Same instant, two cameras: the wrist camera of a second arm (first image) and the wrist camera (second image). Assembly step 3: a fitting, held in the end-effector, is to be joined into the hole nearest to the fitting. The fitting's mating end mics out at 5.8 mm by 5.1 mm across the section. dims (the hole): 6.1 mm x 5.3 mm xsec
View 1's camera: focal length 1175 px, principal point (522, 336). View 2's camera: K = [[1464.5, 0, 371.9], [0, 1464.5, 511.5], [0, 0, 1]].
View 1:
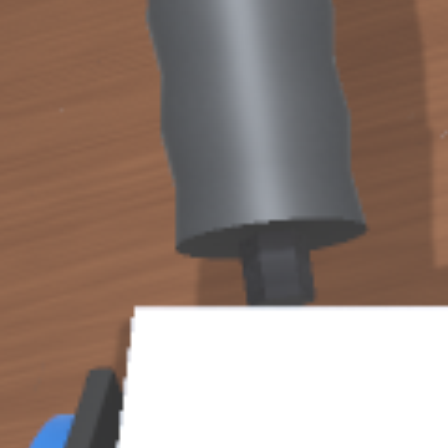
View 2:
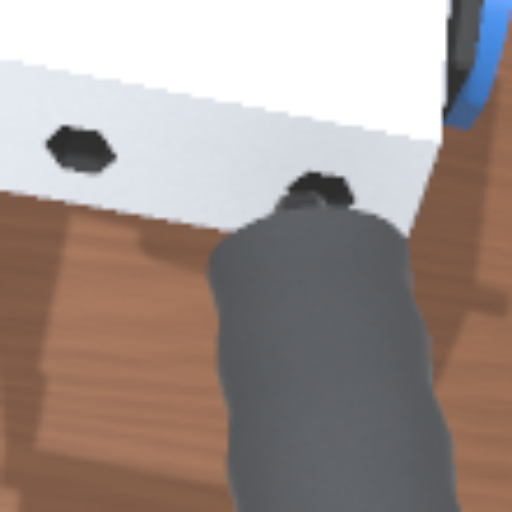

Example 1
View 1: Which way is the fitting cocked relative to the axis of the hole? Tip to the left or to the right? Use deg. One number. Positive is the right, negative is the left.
+12

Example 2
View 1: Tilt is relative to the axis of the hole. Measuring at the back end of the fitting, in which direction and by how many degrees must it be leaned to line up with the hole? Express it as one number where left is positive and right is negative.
-12°

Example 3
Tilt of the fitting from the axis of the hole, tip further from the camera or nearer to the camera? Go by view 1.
Further

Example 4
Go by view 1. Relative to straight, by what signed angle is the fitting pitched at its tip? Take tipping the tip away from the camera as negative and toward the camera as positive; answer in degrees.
-8°

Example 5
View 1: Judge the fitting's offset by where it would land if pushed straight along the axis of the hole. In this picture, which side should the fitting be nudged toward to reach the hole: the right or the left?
It should be nudged toward the left.

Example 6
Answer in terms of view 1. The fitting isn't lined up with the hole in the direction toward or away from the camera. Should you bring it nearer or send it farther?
Farther

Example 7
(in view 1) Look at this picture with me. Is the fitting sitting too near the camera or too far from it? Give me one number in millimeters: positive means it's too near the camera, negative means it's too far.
+1.2 mm
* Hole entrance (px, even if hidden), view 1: (263, 344)
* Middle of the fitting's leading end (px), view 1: (282, 304)
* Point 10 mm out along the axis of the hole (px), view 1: (271, 238)
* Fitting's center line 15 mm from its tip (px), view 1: (259, 138)
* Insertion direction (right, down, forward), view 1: [0.00, 0.94, -0.33]
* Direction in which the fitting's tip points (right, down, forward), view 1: [0.17, 0.97, -0.15]
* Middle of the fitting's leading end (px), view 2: (300, 215)
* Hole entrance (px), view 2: (320, 195)
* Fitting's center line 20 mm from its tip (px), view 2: (329, 394)
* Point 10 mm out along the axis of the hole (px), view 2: (310, 289)
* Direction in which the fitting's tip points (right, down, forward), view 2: [-0.14, -0.79, 0.60]
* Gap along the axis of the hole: 3.4 mm
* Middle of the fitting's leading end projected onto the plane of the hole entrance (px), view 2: (304, 184)
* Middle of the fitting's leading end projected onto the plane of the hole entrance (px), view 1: (279, 341)
